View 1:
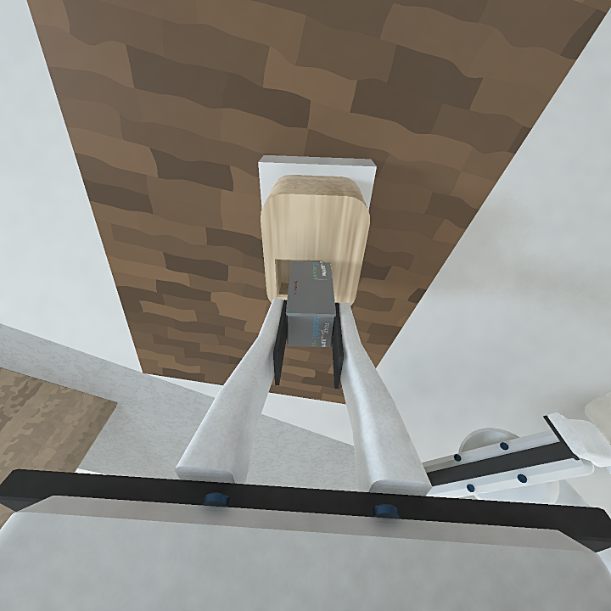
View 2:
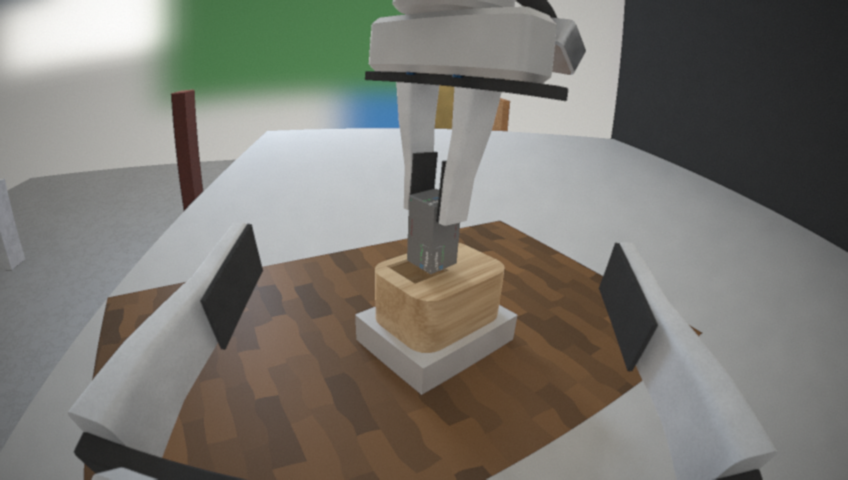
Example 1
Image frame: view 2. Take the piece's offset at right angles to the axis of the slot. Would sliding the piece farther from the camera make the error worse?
No

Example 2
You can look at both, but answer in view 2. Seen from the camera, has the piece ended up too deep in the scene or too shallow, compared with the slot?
Too shallow

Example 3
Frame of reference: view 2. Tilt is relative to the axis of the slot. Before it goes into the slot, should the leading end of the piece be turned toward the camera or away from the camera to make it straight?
toward

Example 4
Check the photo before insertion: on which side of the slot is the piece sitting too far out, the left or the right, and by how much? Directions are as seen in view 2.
The right, 8.0 mm

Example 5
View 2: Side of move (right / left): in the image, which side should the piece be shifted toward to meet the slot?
Left
